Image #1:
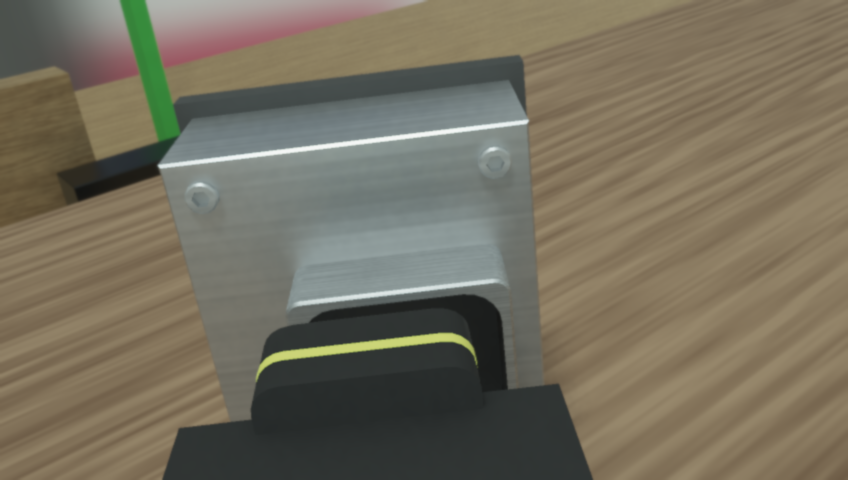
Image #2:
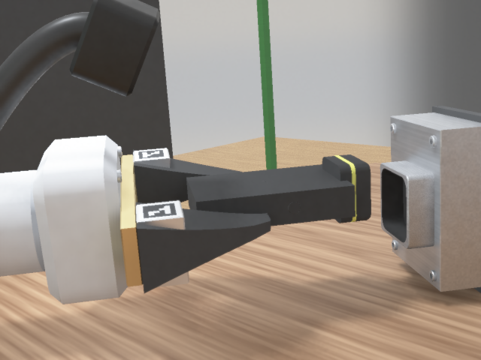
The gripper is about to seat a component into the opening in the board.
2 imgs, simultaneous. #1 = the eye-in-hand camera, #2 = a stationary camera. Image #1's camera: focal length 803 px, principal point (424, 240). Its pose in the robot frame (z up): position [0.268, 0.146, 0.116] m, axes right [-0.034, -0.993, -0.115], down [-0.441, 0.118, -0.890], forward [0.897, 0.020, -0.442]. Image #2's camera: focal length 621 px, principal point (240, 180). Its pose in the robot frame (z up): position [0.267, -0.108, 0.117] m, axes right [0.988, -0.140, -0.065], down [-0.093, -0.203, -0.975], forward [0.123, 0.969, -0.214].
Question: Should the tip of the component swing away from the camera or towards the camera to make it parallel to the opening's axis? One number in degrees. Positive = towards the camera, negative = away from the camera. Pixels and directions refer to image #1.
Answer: 0
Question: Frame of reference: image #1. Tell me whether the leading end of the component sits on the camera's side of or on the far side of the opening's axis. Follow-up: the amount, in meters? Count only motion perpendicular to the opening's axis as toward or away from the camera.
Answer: Camera's side, 0.008 m
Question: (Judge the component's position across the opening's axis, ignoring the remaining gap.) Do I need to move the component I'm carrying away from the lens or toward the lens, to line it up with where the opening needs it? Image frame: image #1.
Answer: I need to move it away from the lens.
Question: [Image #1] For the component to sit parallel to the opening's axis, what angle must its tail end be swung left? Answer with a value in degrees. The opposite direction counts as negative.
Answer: +2
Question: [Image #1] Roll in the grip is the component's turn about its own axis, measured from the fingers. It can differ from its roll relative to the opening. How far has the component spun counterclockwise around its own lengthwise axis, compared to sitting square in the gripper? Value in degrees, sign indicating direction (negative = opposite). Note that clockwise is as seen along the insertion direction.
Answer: +6
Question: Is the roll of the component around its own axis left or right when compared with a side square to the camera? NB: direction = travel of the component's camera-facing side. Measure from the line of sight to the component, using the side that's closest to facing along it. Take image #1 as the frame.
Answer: Left
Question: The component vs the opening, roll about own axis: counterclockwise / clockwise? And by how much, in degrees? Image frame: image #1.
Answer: Clockwise, 1°
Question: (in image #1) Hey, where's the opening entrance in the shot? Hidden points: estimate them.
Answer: (410, 385)
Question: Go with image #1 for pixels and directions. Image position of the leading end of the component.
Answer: (375, 395)
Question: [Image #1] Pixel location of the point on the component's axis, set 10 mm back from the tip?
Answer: (376, 445)
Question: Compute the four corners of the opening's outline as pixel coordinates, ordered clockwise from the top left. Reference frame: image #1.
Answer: (295, 313), (499, 289), (513, 449), (330, 470)
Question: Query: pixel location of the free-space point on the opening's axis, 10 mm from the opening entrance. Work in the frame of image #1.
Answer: (411, 427)
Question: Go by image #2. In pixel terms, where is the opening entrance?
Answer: (393, 204)
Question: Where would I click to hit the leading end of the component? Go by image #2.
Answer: (360, 186)
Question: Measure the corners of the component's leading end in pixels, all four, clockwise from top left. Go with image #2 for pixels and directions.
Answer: (350, 154), (370, 164), (371, 220), (351, 205)
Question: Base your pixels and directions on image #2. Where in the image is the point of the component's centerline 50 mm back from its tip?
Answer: (252, 197)
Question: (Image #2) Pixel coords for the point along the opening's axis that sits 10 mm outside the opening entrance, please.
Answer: (372, 206)
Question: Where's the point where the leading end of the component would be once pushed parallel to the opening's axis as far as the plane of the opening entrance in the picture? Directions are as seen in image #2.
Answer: (390, 183)
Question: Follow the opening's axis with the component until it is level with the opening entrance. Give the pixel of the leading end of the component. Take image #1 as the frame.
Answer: (377, 338)
